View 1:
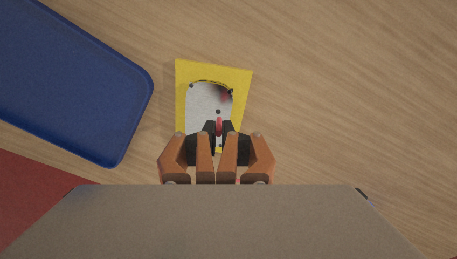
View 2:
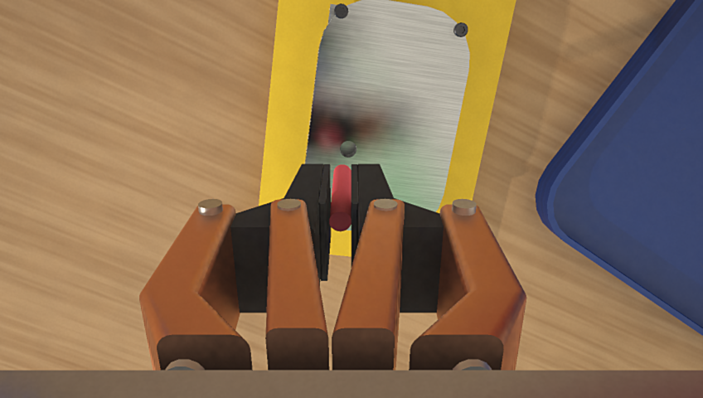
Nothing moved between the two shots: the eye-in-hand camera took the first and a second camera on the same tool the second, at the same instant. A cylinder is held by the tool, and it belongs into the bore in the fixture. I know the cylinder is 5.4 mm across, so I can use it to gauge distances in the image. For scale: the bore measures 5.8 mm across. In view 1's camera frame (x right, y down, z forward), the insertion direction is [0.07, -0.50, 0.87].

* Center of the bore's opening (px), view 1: (218, 111)
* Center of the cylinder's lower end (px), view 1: (219, 119)
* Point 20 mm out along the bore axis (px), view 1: (216, 119)
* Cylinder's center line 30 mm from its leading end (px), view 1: (218, 131)
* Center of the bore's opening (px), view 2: (348, 149)
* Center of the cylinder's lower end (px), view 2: (342, 172)
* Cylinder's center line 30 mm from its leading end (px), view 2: (340, 215)
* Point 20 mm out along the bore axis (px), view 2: (352, 162)
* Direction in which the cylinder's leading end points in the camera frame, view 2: [0.00, -0.40, 0.92]
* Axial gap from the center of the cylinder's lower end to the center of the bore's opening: 23.7 mm
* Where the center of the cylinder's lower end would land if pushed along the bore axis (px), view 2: (338, 155)
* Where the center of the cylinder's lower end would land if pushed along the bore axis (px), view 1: (221, 109)
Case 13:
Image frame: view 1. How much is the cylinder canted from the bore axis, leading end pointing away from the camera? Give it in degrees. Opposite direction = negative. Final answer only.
7
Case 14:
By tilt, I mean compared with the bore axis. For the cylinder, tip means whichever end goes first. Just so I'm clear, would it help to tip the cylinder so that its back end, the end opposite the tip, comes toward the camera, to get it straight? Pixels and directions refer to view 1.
No
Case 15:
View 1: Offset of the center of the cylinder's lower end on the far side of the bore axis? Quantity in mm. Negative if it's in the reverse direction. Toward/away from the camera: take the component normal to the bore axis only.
-2.9
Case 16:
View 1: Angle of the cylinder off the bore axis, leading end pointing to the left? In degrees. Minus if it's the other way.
3
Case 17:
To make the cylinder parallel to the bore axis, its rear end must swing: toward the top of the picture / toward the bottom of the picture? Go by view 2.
Up
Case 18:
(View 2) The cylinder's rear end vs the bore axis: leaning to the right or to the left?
Left
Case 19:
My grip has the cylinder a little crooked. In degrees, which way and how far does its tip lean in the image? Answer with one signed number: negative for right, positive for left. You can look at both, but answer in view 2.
-4°
